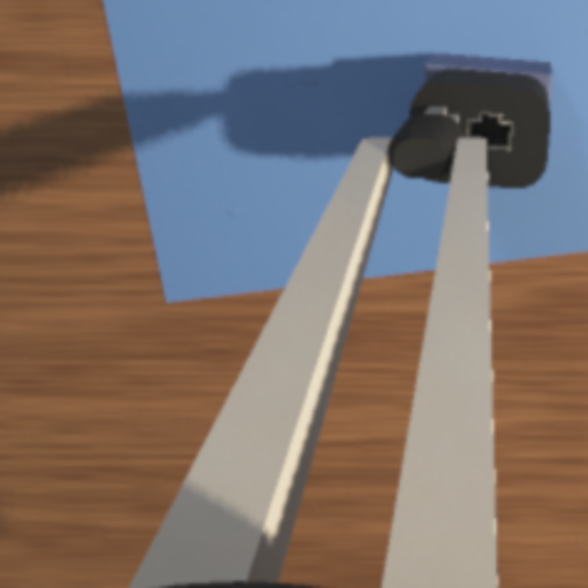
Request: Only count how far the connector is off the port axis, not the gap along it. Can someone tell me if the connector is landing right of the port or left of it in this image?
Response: It's landing left of it.
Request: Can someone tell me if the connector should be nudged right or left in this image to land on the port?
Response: It should be nudged right.
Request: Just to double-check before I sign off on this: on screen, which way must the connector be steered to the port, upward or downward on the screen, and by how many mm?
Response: Downward, 3.1 mm
